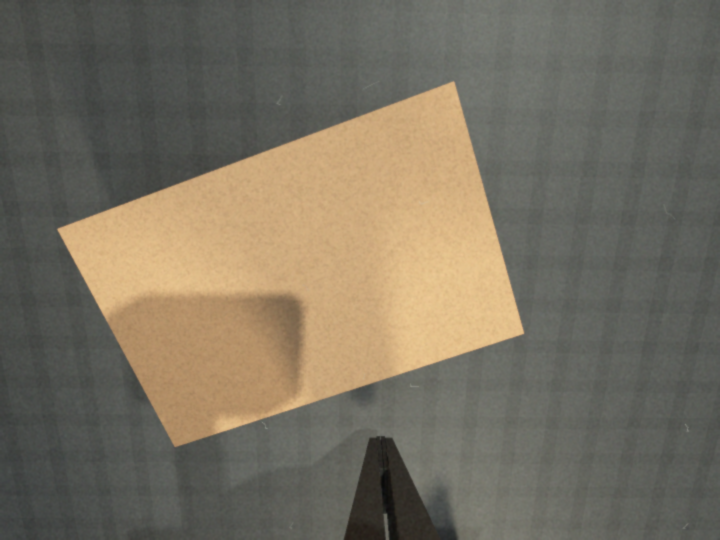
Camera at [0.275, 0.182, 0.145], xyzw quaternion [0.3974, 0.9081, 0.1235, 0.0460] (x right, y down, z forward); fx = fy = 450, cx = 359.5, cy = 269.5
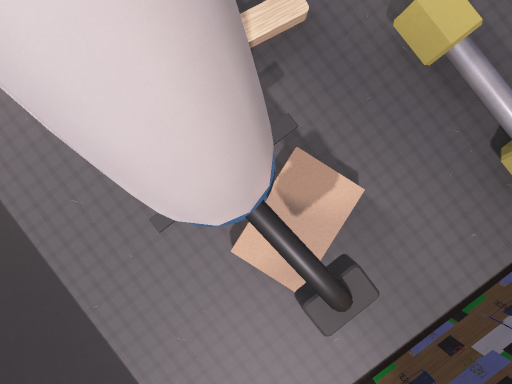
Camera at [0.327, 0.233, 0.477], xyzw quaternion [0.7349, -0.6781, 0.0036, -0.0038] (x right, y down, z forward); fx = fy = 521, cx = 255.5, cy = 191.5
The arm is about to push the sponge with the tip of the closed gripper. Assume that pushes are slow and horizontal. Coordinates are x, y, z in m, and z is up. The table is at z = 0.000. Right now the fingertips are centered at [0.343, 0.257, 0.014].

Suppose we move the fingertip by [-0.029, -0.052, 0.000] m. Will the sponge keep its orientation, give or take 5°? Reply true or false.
true

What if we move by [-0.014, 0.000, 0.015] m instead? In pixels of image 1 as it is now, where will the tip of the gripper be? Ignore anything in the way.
[415, 459]

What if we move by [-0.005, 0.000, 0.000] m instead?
[390, 446]

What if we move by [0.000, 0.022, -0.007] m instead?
[422, 479]
